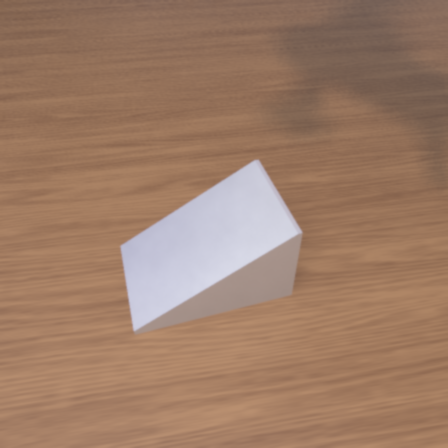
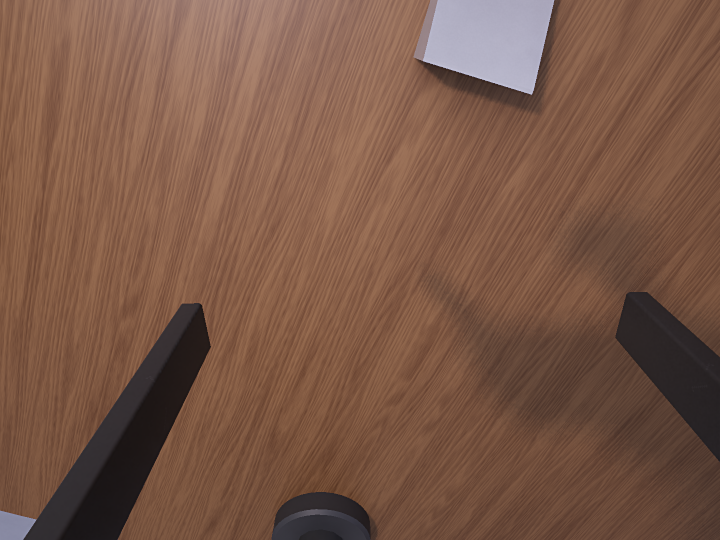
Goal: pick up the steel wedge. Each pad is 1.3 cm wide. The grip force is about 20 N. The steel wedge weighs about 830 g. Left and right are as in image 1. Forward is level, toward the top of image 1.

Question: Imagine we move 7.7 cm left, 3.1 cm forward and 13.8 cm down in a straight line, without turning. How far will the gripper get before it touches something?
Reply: All the way
